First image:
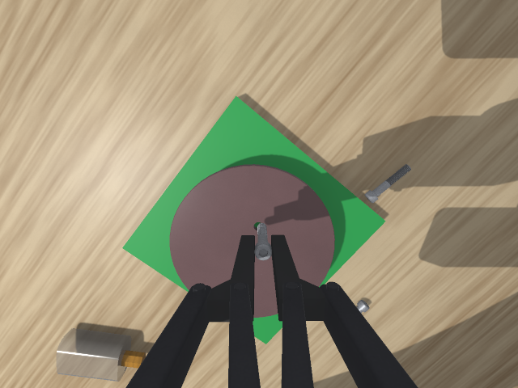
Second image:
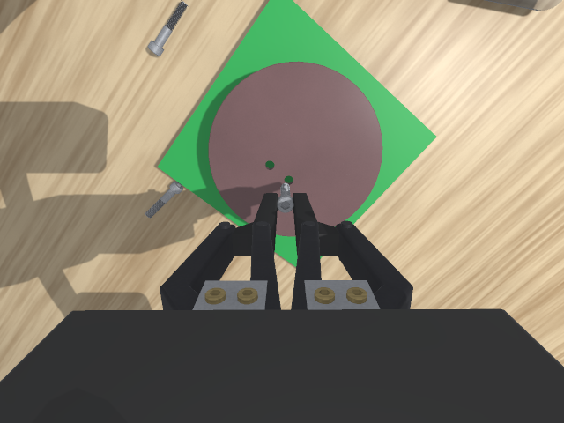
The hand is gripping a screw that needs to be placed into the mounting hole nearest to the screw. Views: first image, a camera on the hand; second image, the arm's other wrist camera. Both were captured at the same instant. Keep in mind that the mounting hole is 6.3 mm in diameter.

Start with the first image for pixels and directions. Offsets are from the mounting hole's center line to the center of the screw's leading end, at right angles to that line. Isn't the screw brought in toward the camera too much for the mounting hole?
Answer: Yes
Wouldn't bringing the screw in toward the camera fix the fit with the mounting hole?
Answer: No
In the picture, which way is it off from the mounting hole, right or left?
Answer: right
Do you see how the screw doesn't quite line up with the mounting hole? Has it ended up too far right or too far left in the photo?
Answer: It's ended up too far right.
